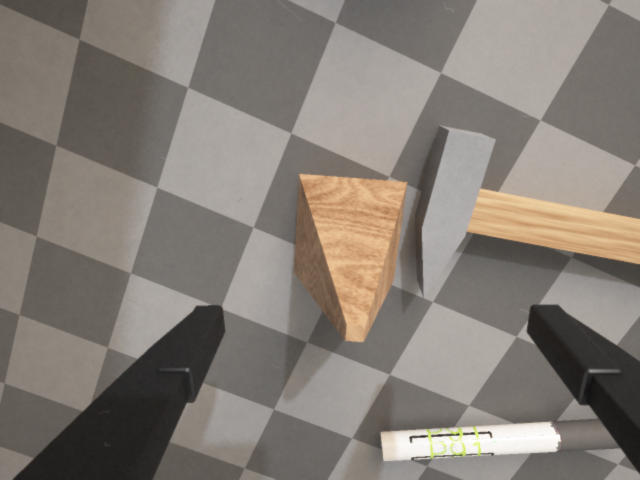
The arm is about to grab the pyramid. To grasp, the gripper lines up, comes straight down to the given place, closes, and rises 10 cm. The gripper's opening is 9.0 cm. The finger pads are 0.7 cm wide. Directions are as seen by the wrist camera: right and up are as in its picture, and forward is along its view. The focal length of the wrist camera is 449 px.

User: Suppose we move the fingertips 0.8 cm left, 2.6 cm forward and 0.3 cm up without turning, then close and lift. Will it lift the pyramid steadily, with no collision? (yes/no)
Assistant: yes

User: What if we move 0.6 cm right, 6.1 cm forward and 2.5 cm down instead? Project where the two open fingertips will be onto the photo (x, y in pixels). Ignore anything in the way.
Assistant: (268, 351) and (476, 351)

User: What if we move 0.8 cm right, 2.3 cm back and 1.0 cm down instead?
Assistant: (237, 374) and (606, 376)

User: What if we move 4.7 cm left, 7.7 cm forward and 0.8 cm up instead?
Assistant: (159, 274) and (349, 273)

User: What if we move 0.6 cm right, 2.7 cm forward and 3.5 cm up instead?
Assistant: (256, 209) and (508, 206)

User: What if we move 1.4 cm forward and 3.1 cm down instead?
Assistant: (233, 404) and (507, 406)

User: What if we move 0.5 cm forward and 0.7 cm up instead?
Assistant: (227, 293) and (520, 292)
